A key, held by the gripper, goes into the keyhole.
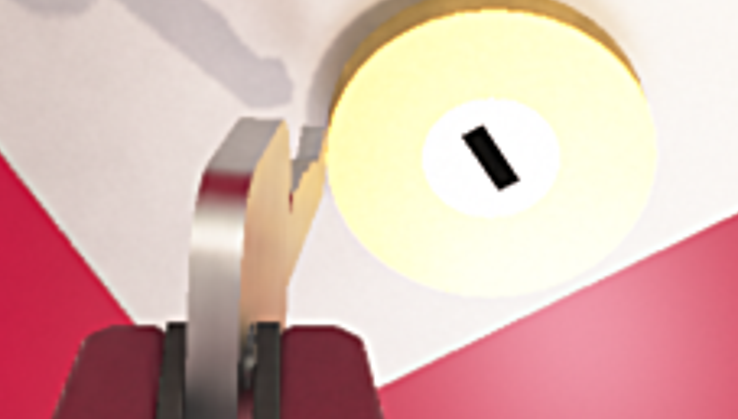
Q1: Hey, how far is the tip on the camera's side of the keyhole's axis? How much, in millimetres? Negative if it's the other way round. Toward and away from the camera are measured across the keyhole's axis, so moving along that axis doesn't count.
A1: 3
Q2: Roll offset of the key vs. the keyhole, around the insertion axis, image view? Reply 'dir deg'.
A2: cw 32
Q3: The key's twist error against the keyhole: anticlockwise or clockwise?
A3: The twist error is clockwise.
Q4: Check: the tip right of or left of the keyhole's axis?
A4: left
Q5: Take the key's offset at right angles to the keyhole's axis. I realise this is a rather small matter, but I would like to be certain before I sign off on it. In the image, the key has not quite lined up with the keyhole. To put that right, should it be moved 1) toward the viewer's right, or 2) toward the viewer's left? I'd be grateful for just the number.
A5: 1
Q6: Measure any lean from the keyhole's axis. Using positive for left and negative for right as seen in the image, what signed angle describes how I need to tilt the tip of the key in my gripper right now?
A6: 4°
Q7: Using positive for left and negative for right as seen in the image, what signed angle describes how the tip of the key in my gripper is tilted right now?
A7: -4°
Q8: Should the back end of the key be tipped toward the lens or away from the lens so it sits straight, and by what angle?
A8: Away from the lens, 18°
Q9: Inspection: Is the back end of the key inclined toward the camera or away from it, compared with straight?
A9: The back end is inclined 18° toward the camera.
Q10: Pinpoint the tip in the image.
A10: (316, 149)
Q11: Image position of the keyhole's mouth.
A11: (490, 158)
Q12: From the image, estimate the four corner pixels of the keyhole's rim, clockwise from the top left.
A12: (458, 135), (483, 122), (523, 180), (498, 193)
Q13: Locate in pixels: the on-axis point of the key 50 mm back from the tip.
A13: (229, 344)
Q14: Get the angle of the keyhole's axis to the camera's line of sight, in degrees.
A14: 33 degrees
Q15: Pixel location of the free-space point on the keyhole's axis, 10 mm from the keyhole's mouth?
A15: (499, 218)
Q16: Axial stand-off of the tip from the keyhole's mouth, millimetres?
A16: 3 mm
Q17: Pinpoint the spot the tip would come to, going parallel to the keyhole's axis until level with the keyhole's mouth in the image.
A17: (316, 135)
